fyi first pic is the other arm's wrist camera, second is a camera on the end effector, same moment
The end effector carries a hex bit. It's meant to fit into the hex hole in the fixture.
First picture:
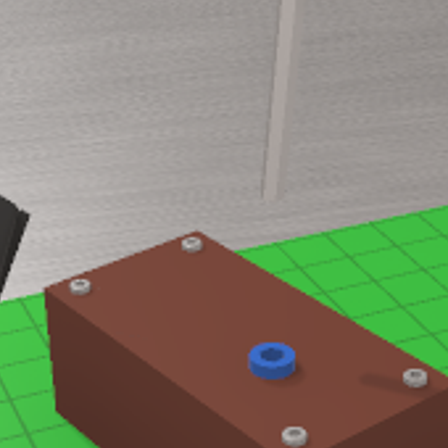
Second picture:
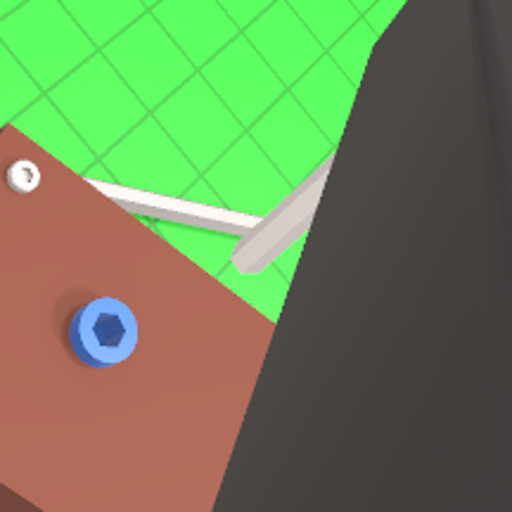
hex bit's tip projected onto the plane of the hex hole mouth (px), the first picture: (271, 355)
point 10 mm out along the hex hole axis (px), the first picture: (272, 307)

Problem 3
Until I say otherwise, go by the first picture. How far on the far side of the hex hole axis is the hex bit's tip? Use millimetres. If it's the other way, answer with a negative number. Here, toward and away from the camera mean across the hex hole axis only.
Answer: -0.2
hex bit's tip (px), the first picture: (272, 197)
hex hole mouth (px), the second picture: (109, 330)
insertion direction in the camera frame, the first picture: [0.03, 0.84, 0.54]
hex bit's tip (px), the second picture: (245, 259)
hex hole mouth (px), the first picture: (272, 354)

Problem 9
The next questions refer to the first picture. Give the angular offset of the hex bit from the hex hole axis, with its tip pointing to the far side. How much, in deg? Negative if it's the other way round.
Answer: 8

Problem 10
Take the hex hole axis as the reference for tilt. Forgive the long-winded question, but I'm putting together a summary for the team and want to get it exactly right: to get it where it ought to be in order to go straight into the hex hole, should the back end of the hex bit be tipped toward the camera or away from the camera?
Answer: Away
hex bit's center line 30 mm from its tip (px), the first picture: (288, 35)
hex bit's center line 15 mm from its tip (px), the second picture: (307, 204)
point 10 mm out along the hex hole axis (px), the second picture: (148, 310)

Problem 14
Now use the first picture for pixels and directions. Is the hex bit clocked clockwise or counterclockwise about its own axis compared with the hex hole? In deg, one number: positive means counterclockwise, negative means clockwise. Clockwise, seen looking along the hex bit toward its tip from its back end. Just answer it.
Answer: 4
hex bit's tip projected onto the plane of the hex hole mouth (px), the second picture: (109, 328)
